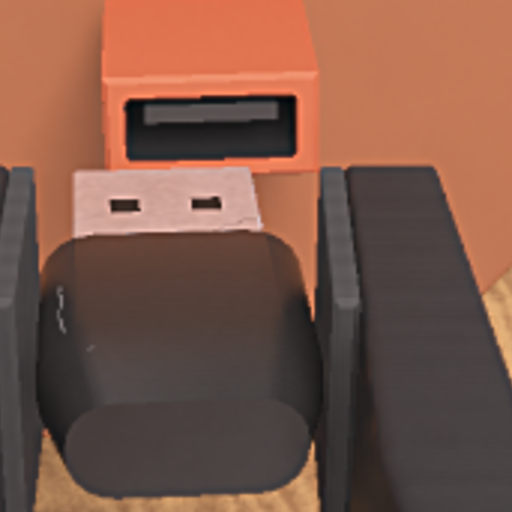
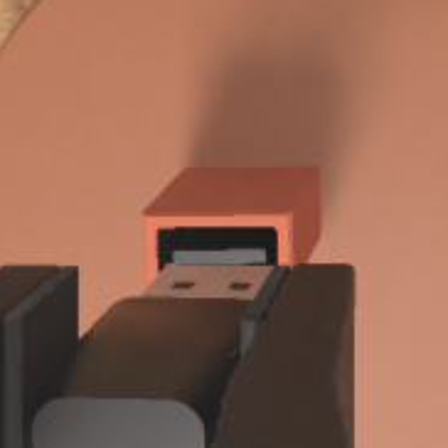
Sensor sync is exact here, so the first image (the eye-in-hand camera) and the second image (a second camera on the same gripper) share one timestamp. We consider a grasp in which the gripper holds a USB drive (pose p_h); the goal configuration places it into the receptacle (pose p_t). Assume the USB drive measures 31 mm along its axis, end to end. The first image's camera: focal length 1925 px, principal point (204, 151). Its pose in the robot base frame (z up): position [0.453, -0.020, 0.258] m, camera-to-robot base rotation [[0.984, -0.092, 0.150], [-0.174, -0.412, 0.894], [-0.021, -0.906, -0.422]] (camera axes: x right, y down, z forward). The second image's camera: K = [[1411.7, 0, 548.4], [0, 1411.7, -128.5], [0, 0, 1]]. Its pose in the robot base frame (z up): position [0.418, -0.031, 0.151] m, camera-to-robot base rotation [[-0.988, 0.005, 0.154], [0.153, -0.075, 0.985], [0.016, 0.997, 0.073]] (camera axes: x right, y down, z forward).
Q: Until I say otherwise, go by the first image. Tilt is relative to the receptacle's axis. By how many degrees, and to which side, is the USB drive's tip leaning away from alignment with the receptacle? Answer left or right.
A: 1.8 degrees, left

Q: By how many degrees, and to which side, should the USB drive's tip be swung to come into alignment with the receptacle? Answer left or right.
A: 1.8 degrees, right

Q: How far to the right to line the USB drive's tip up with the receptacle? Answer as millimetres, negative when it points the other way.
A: 3.8

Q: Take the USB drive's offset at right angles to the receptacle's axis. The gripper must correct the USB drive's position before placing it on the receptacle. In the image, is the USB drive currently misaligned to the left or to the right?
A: To the left

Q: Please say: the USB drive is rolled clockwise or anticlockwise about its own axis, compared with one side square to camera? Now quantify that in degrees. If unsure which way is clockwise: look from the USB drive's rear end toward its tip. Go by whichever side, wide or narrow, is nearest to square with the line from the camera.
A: 4.6 degrees clockwise
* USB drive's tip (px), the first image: (162, 197)
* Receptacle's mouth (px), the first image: (211, 128)
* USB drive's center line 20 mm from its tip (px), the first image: (177, 347)
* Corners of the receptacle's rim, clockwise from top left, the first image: (122, 98), (298, 92), (298, 157), (125, 163)
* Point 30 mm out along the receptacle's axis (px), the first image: (229, 336)
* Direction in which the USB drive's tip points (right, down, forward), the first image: [-0.06, -0.42, 0.91]
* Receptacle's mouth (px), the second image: (217, 251)
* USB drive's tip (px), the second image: (228, 286)
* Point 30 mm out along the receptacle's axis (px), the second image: (128, 374)
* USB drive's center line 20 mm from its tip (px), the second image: (163, 376)
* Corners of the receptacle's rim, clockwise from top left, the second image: (155, 227), (277, 225), (279, 274), (157, 276)
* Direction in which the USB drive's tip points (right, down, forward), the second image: [0.04, -0.08, 1.00]
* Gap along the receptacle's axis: 10.8 mm
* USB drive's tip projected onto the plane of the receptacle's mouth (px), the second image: (253, 248)
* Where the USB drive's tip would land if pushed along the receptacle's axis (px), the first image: (160, 132)

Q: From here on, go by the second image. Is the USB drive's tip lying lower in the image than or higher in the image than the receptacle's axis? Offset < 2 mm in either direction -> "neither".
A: neither

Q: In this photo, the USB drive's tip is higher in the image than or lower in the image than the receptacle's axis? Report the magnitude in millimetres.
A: 0.2 mm higher
